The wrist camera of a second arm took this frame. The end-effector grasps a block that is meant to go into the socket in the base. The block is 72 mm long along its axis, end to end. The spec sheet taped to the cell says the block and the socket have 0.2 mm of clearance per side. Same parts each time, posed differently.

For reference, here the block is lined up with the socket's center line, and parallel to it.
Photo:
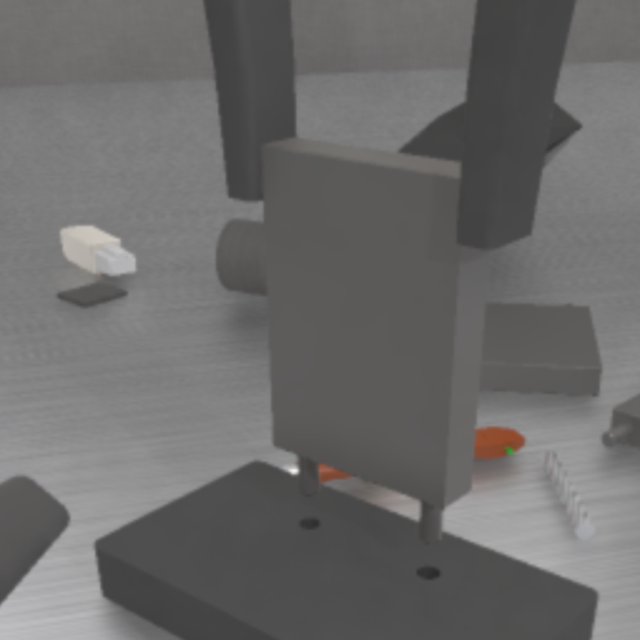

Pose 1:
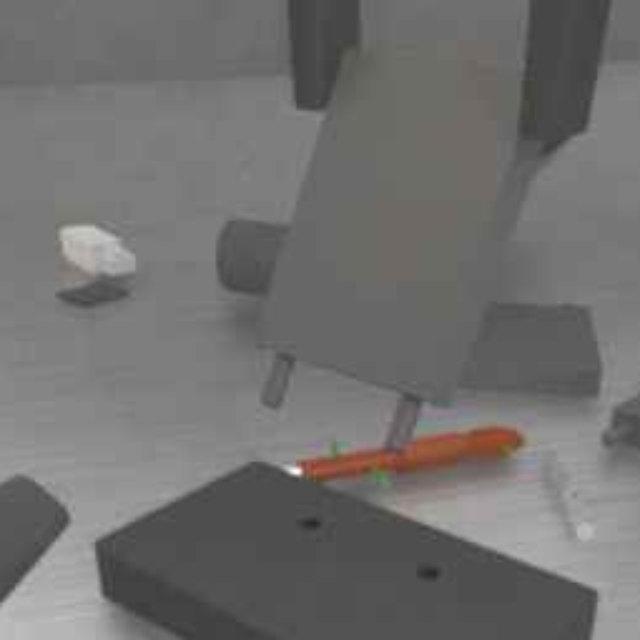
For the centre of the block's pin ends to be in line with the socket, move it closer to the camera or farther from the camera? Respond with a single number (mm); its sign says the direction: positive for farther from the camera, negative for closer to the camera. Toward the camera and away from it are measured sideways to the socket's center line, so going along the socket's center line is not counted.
0.4
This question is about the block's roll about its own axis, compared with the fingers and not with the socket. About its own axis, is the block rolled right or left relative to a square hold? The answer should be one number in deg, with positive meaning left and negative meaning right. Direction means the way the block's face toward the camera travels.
-0.2
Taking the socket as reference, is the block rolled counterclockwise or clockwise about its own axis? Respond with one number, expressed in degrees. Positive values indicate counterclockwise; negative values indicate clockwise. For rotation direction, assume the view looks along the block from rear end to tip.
0.0
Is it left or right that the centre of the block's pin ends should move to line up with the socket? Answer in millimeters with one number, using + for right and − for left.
8.0
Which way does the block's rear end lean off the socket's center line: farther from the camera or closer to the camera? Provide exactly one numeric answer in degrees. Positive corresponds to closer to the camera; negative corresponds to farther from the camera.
-23.5
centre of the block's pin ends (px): (329,428)
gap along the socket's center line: 28.4 mm

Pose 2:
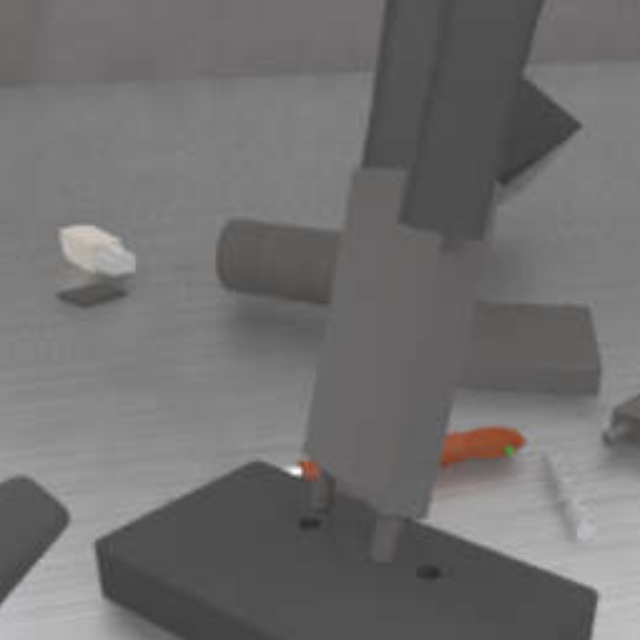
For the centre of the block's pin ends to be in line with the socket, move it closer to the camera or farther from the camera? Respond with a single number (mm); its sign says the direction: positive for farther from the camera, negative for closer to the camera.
3.8
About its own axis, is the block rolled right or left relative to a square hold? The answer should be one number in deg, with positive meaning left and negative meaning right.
-14.4
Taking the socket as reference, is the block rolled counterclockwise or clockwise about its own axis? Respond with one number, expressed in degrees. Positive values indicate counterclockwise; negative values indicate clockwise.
-29.8
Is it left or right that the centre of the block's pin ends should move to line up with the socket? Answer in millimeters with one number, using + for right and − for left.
3.7
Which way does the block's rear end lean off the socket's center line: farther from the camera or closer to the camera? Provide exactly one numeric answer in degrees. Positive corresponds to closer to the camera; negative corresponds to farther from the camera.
-14.3
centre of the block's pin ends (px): (349,534)
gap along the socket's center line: 5.5 mm
